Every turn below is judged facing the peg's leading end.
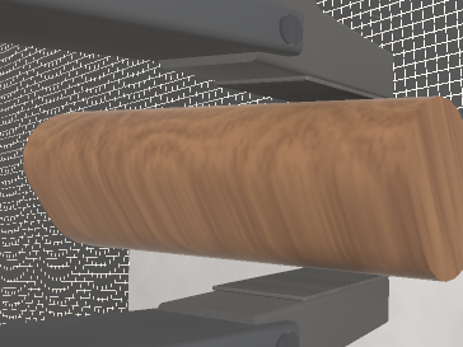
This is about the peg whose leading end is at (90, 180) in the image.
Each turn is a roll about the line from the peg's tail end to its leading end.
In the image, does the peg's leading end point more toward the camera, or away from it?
Away
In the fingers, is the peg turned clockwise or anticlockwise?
Clockwise
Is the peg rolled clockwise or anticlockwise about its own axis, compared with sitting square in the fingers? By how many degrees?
27.3 degrees clockwise
